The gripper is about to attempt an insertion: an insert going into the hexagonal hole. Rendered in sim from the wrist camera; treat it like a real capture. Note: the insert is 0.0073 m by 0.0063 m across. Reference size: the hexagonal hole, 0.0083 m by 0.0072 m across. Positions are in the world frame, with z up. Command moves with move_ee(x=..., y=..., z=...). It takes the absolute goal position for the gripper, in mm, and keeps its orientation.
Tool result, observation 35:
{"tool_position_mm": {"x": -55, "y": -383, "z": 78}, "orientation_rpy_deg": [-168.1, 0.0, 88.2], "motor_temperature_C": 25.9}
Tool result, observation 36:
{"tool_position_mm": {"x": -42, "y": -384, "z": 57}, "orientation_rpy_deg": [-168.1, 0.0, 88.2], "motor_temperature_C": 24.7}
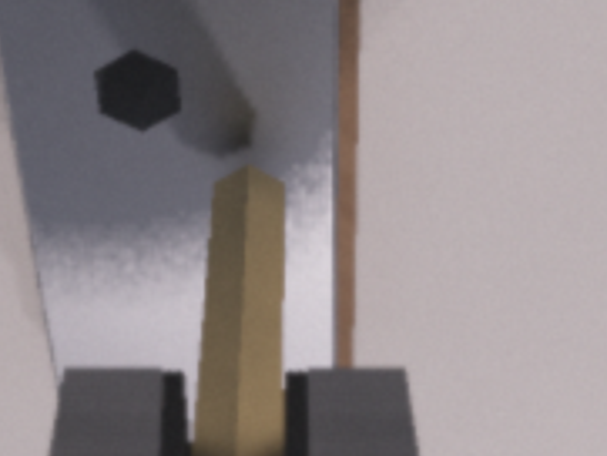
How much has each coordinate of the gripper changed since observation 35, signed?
{"x": 13, "y": -1, "z": -21}
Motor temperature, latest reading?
24.7 C
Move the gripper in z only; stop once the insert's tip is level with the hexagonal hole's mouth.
move_ee(x=-42, y=-384, z=54)
